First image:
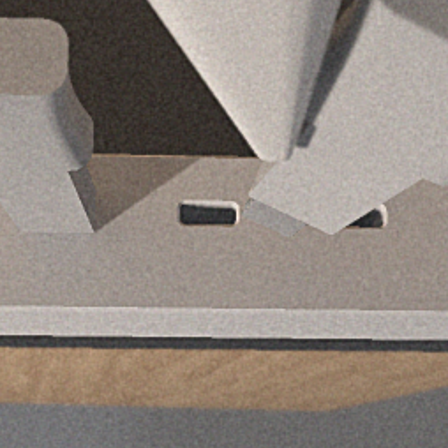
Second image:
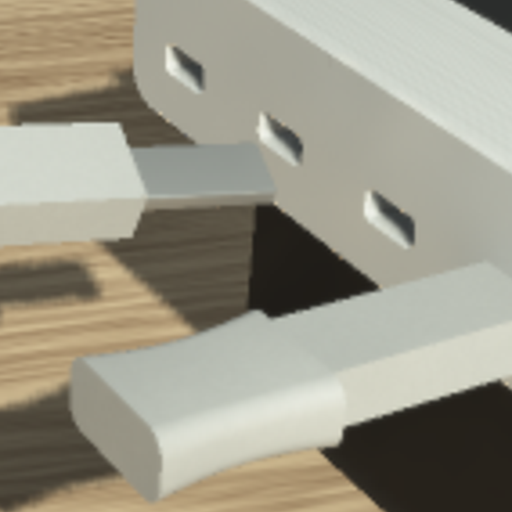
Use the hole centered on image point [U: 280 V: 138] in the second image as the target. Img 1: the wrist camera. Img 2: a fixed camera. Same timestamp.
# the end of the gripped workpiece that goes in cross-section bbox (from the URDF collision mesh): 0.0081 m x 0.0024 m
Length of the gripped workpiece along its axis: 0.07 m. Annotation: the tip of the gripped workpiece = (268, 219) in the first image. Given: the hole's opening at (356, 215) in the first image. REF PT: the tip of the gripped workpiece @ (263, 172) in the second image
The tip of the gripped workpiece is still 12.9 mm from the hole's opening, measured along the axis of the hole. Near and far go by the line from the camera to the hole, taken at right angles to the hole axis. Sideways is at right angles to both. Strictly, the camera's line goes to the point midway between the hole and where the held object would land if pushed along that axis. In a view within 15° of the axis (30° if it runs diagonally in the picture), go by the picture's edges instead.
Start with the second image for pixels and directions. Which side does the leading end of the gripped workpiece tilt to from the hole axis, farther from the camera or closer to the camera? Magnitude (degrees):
4.5 degrees closer

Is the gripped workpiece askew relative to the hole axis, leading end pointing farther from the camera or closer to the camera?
closer

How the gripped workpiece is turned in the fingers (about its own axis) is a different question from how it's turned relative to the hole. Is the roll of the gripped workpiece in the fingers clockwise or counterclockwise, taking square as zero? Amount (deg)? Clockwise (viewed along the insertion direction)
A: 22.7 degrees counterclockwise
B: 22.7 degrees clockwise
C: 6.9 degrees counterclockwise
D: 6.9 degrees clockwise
B

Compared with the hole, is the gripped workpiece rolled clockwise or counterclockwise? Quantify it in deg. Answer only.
22.3 degrees clockwise

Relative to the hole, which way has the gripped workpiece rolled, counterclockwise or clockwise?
clockwise

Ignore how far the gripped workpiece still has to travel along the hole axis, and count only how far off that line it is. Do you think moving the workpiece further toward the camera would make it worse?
Yes

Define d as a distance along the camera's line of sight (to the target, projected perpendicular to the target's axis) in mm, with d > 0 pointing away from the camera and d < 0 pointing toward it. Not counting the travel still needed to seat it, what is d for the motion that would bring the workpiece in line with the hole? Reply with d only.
16

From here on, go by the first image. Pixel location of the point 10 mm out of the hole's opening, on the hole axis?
(368, 195)

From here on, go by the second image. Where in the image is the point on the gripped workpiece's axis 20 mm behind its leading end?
(109, 180)

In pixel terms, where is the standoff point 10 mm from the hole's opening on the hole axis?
(214, 153)

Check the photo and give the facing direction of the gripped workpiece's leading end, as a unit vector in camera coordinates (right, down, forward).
[0.90, -0.02, 0.44]

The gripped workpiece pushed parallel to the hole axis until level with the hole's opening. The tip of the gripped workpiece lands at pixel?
(351, 153)

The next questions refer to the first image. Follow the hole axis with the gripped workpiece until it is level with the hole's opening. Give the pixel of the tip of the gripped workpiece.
(262, 243)

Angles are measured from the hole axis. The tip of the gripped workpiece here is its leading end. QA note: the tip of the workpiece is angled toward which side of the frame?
Left

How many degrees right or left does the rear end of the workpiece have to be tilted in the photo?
9.8° left.
